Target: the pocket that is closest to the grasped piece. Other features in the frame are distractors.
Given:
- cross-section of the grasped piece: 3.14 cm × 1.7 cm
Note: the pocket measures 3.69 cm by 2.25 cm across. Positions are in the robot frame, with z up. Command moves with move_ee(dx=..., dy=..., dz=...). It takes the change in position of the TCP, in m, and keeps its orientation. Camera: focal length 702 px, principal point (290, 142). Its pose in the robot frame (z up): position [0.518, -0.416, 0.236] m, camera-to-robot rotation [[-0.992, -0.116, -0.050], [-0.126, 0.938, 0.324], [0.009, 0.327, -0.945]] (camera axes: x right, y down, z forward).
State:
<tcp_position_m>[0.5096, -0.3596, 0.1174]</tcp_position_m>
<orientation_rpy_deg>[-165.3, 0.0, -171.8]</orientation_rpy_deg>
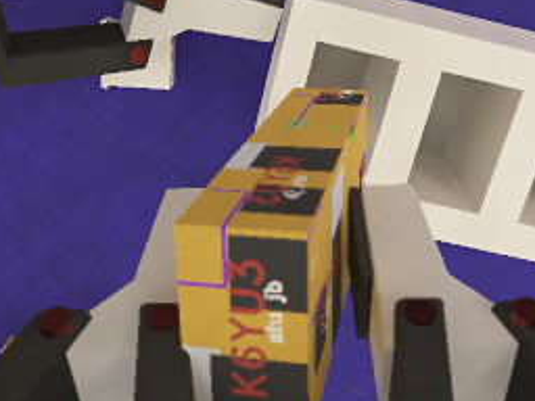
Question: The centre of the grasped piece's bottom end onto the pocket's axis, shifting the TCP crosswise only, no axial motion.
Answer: move_ee(dx=-0.0039, dy=-0.0025, dz=0.0000)
